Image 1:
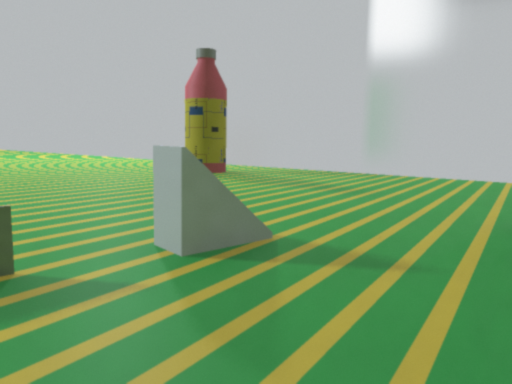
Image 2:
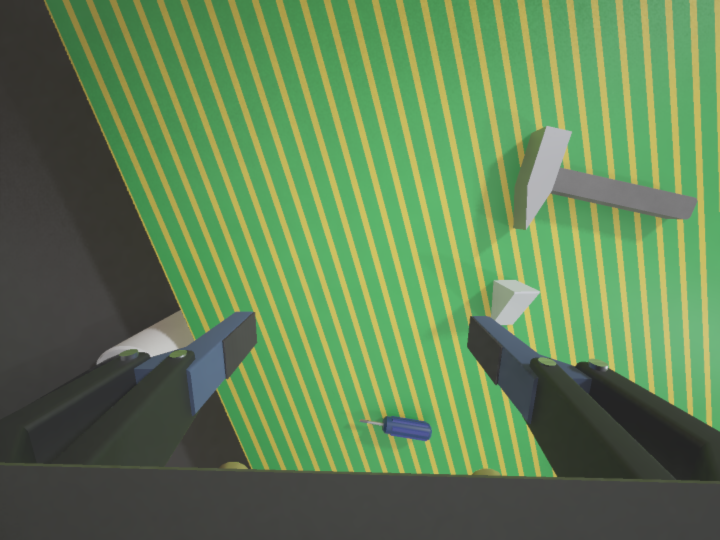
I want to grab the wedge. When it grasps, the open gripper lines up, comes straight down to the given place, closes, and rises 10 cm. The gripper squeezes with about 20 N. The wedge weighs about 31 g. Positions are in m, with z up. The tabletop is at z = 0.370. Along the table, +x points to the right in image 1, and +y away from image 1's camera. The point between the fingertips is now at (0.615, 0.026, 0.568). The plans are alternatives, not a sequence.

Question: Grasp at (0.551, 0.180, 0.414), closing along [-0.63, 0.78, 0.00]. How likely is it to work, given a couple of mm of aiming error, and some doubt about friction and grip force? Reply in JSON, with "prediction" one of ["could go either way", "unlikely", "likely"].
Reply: {"prediction": "unlikely"}

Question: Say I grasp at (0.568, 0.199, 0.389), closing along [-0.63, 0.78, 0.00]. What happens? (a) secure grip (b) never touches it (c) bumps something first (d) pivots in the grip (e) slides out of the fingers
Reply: b

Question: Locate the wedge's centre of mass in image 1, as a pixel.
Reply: (202, 210)
